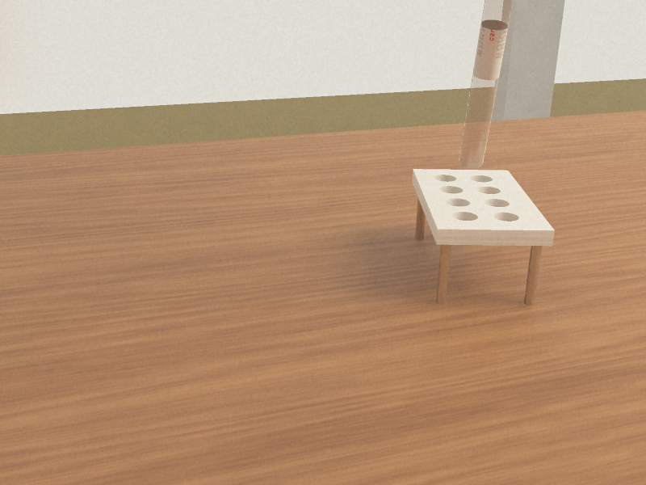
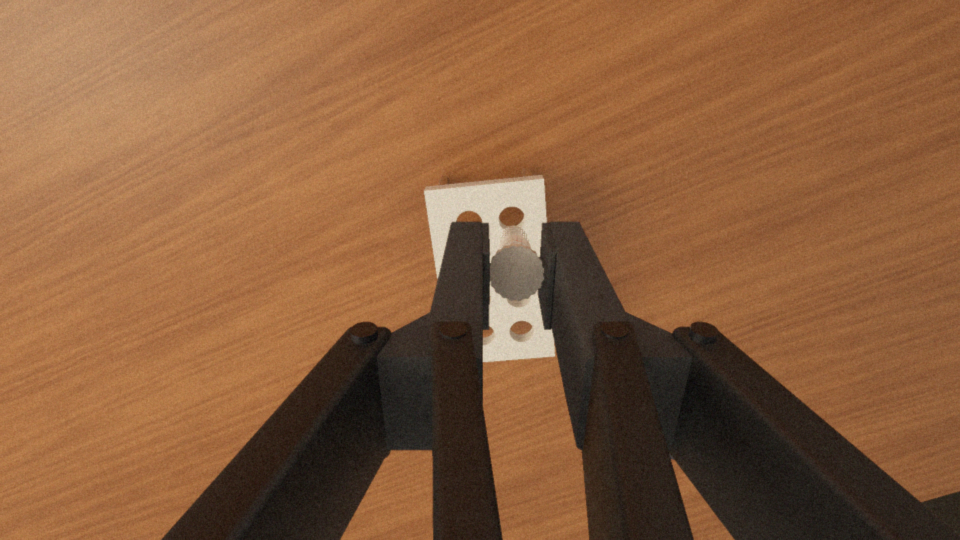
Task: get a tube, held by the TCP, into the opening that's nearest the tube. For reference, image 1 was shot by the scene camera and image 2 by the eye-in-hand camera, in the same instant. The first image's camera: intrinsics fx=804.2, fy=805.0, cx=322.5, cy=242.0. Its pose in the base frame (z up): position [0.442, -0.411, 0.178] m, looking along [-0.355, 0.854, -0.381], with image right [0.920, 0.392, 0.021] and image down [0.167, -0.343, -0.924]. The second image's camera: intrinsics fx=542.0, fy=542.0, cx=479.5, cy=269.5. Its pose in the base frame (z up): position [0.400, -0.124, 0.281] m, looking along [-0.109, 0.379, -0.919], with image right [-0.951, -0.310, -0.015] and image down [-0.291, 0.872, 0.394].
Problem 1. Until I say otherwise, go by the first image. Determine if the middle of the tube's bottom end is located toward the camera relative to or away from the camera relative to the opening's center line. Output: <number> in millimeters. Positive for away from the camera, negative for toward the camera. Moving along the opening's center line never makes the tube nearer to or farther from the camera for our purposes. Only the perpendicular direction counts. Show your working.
The first image: tip at (470, 162), opening at (465, 216)
The second image: tip at (513, 238), opening at (511, 219)
Let g be the gap along the axis, d the offset away from the first image's camera, and s the offset to the right in the first image
s ≈ 0.2 mm
In the first image it looks 24.6 mm out along the axis: 0.94 g + 0.34 d = 24.6
In the second image it looks 8.0 mm out along the axis: 0.31 g + 0.92 d - 0.23 s = 8.0
Solving: g = 26.2 mm, d = -0.1 mm
Final answer: -0.1
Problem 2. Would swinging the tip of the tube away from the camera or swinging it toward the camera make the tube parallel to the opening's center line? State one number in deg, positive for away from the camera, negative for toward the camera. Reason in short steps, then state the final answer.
If it were straight, the tube would be seen about 74° from end-on
It's seen about 60° from end-on
Its tail end leans 74 - 60 = 14° toward the camera, so its tip points away from the camera
Final answer: -14
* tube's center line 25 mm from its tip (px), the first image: (479, 114)
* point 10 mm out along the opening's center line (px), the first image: (466, 196)
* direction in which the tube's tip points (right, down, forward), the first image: [-0.04, 0.80, 0.60]
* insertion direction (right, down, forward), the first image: [-0.02, 0.92, 0.38]
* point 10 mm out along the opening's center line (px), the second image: (512, 226)
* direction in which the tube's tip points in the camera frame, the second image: [0.06, -0.15, 0.99]
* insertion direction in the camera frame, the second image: [0.02, -0.39, 0.92]
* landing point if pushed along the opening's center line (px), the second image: (511, 219)
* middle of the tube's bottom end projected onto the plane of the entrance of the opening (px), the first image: (465, 216)
